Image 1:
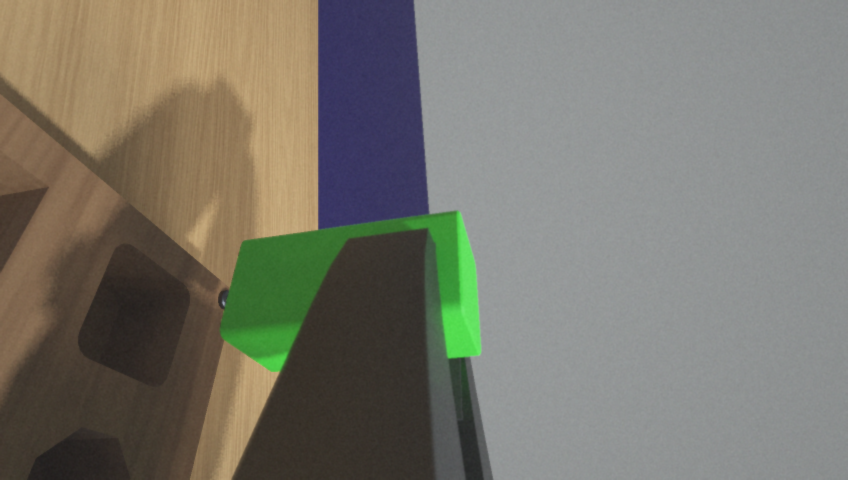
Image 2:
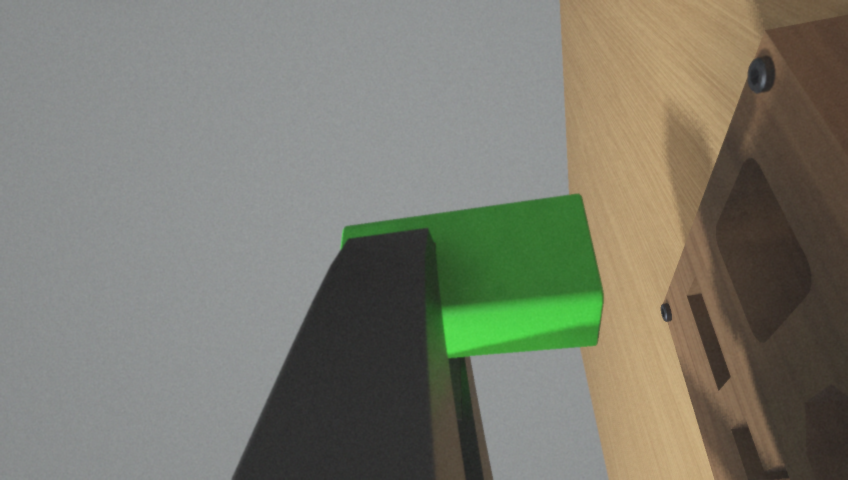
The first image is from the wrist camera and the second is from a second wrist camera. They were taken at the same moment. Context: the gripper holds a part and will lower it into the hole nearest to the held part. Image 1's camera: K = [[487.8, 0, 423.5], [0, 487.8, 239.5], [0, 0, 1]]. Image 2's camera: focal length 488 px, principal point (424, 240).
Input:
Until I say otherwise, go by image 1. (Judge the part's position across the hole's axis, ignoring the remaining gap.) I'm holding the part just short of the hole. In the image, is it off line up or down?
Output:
down
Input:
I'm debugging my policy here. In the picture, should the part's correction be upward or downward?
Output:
Upward
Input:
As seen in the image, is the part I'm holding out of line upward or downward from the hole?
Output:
downward
